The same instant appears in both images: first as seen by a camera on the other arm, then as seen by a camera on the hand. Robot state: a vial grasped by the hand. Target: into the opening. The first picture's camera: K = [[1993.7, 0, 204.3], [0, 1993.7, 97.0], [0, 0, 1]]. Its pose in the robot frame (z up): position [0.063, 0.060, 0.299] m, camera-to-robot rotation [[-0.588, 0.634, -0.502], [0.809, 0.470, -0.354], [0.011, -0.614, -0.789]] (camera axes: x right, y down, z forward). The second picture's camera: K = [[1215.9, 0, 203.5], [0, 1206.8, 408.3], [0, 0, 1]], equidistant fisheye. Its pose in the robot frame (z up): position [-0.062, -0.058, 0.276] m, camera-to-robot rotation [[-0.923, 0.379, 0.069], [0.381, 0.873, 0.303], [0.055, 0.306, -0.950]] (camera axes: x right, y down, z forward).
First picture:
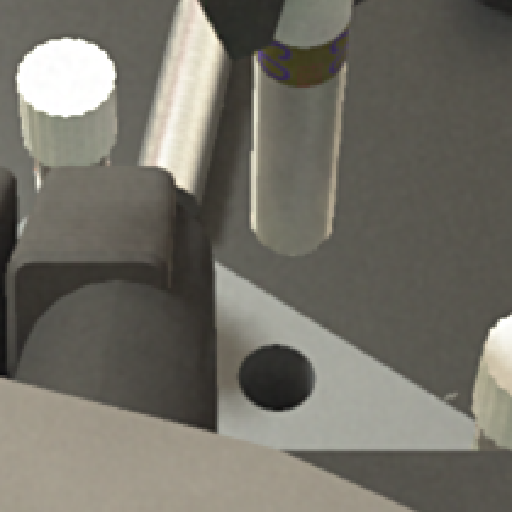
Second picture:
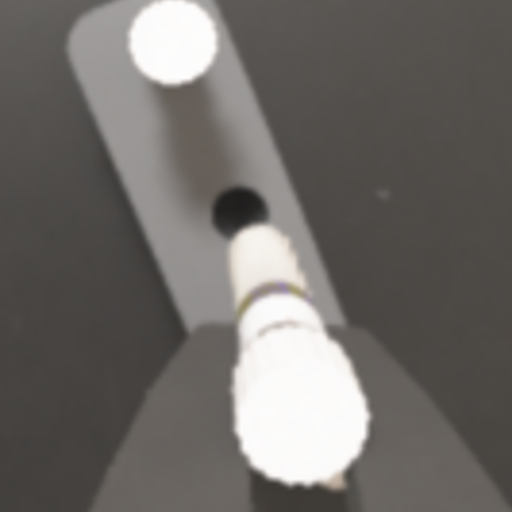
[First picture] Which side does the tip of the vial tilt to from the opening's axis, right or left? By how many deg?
1° right

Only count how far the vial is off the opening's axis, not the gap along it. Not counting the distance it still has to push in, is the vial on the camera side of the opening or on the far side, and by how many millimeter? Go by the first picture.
On the camera side, 1 mm.

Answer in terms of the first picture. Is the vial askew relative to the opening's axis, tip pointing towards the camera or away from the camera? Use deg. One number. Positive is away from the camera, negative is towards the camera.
3

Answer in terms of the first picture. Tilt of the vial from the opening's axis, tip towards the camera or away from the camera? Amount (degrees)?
3° away

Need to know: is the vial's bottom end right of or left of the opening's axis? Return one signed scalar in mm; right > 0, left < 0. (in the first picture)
0

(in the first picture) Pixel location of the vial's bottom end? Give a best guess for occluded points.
(292, 224)

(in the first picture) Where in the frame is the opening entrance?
(276, 377)

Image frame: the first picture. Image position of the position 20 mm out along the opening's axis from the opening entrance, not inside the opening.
(282, 306)

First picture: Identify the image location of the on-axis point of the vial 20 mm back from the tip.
(296, 140)

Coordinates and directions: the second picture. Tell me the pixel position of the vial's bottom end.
(260, 256)

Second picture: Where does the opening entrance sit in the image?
(240, 214)

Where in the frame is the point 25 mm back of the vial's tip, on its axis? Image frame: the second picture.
(270, 293)

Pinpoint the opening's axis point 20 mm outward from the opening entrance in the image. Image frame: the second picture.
(249, 230)

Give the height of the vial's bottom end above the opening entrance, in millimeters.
42

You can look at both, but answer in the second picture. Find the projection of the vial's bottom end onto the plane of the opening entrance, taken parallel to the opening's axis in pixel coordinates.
(239, 218)

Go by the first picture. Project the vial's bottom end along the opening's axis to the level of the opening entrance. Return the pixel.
(279, 381)

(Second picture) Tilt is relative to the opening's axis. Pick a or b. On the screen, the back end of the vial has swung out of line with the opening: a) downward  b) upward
a
